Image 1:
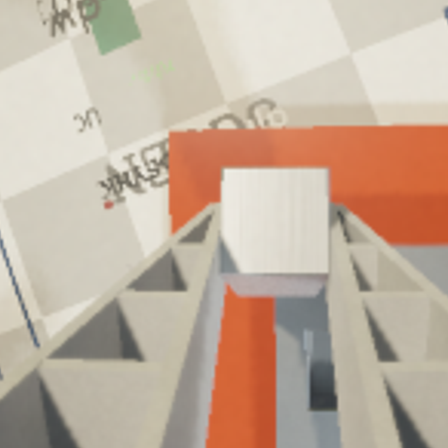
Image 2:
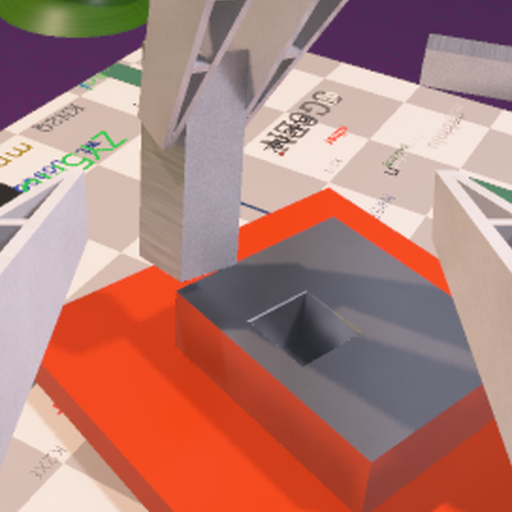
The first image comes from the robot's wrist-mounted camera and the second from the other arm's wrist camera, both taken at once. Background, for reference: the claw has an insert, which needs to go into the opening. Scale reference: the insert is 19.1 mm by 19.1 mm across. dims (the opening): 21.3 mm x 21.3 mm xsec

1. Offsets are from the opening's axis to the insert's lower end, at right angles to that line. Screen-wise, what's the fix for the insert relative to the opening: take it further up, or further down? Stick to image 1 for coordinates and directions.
Take it further down on the screen.
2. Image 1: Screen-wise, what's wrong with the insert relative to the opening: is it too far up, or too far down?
It's too far up on the screen.
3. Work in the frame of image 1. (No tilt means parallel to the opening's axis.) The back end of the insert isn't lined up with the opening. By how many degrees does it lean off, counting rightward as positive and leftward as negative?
+7°
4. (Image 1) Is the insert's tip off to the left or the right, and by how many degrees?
The left, 7°
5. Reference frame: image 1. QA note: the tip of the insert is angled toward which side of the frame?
Left
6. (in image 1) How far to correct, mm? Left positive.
-17 mm
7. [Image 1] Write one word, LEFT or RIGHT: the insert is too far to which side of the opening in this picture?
LEFT
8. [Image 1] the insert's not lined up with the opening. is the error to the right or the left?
to the left
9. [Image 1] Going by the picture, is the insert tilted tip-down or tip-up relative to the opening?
tip-down
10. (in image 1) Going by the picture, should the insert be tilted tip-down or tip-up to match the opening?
tip-up
